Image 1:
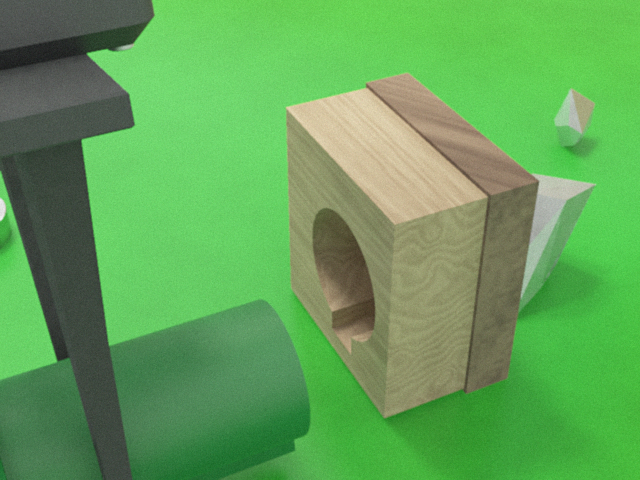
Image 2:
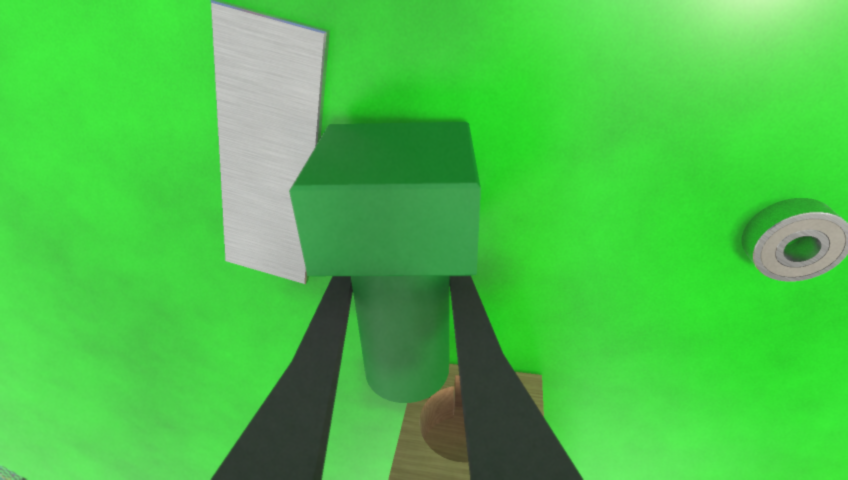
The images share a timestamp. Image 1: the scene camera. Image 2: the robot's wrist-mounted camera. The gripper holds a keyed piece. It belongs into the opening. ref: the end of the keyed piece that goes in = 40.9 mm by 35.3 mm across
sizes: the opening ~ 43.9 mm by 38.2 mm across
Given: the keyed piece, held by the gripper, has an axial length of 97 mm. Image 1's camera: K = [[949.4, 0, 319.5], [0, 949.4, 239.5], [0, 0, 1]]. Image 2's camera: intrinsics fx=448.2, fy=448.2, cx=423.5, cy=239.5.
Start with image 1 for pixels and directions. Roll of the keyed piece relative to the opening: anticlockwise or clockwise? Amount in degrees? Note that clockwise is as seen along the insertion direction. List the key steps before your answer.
Across its tip, its midline runs from (272, 297) to (287, 431)
Matched to the opening, that would run from (277, 304) to (282, 424)
So it's rolled about 9° anticlockwise
Final answer: 9° anticlockwise
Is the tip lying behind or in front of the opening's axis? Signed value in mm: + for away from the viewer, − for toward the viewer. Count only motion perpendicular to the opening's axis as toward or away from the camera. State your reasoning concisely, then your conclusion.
Image 1: tip at (279, 367), opening at (342, 275)
Image 2: tip at (407, 367), opening at (462, 421)
Let g be the gap along the axis, d the offset away from image 1's camera, and s the offset downward in image 1
s ≈ 17.8 mm
In image 1 it looks 21.4 mm out along the axis: 0.93 g + 0.36 d - 0.01 s = 21.4
In image 2 it looks -23.8 mm across the axis (right is positive): 0.77 d - 0.64 s = -23.8
Solving: g = 29.4 mm, d = -16.1 mm
Final answer: -16.1
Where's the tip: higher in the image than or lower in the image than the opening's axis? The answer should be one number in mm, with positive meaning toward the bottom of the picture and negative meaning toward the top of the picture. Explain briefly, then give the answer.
Tip at (279, 367), opening at (342, 275)
Gap along the axis ≈ 29.3 mm
Pushed straight in, it lands at (384, 332)
Its miss has a component of 67.2 px toward the bottom of the picture
Scale that way ≈ 3.77 px/mm
Offset = 67.2 / 3.77 = 17.8 mm
Final answer: 17.8
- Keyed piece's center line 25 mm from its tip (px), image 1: (183, 400)
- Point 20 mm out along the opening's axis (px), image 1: (275, 295)
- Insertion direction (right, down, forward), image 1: [0.90, -0.26, 0.35]
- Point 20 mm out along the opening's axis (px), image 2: (463, 391)
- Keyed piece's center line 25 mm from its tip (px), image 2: (404, 323)
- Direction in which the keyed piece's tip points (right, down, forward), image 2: [0.03, 0.83, 0.55]
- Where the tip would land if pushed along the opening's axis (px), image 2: (410, 410)
